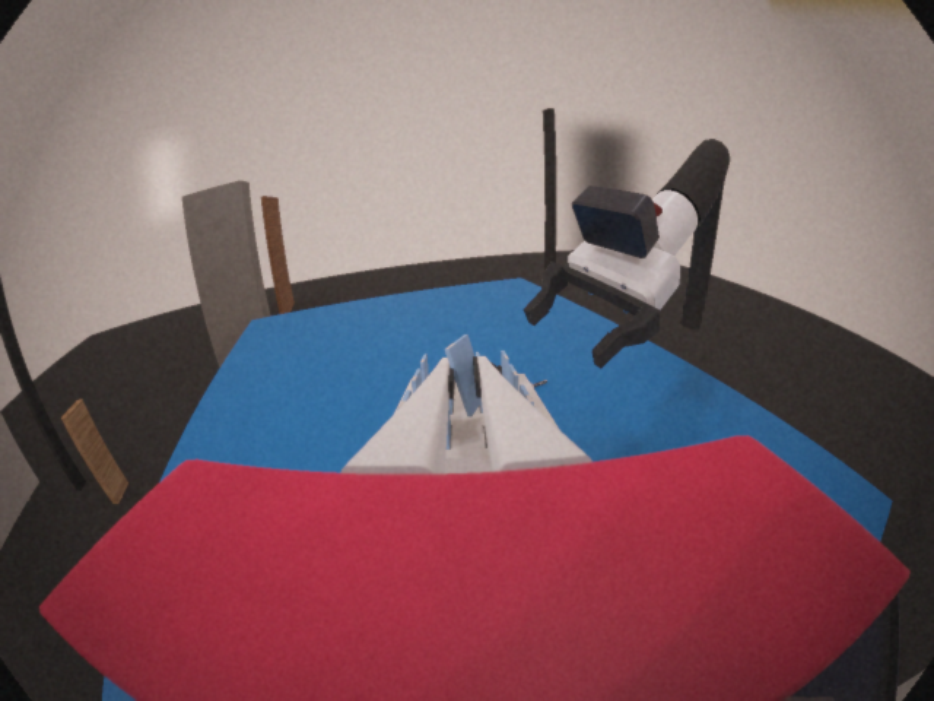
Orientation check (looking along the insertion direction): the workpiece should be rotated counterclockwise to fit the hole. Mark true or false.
True

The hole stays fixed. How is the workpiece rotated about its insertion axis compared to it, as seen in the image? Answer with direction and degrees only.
clockwise 21 degrees

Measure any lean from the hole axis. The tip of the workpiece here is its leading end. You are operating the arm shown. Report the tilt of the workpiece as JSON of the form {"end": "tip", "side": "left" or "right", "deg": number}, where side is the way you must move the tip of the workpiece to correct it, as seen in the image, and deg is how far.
{"end": "tip", "side": "left", "deg": 15}

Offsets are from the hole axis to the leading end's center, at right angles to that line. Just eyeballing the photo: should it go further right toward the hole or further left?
It should go further right.

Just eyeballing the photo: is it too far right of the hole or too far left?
It's too far left.

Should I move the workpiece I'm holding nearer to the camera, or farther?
I should move it nearer.

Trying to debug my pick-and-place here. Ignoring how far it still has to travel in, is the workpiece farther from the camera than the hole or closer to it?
Farther

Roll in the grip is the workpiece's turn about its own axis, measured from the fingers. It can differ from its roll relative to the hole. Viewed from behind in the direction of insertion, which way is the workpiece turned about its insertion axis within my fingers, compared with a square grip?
Clockwise

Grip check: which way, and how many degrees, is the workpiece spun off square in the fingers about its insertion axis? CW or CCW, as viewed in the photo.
CW 21°
